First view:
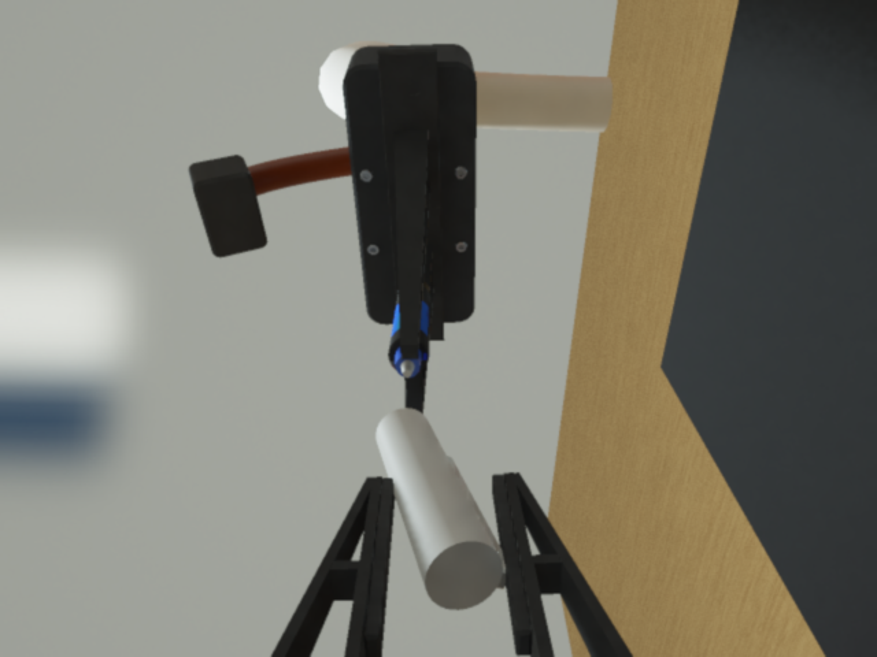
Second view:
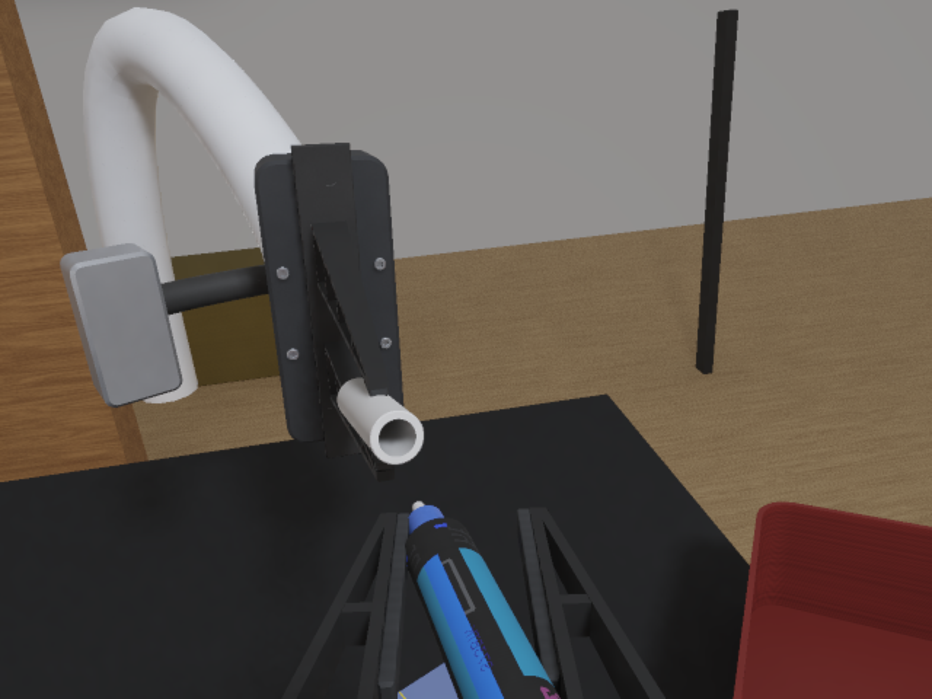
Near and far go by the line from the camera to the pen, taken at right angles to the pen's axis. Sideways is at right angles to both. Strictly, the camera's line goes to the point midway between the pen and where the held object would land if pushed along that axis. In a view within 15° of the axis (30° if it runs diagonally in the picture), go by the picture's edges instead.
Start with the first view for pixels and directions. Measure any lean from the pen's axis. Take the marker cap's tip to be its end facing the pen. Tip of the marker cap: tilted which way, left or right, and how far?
13° to the left

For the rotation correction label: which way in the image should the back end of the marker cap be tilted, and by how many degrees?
Left, 13°

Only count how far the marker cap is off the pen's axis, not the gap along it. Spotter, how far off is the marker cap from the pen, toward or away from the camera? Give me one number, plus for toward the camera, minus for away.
-2.5 mm

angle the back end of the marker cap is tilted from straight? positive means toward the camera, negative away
+3°

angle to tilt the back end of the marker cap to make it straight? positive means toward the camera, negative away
-3°

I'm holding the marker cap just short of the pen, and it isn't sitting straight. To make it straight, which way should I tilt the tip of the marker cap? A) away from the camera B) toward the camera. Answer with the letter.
B
